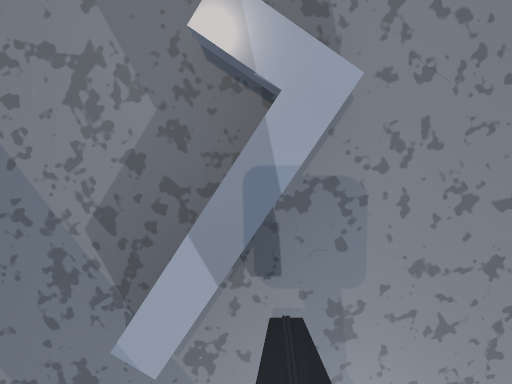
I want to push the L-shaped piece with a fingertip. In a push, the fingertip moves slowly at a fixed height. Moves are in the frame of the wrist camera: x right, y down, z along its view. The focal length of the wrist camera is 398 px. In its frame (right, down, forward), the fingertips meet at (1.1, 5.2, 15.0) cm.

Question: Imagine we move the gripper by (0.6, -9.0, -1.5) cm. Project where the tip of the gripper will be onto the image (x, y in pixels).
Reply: (307, 79)

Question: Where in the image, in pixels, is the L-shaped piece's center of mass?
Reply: (236, 177)

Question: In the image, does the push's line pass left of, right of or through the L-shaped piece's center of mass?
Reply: Right of it

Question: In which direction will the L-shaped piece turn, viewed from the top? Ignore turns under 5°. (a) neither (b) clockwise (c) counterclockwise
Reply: c

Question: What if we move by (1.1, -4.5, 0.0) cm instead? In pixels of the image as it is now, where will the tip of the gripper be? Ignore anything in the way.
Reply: (315, 209)

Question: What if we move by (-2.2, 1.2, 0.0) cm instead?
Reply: (227, 360)
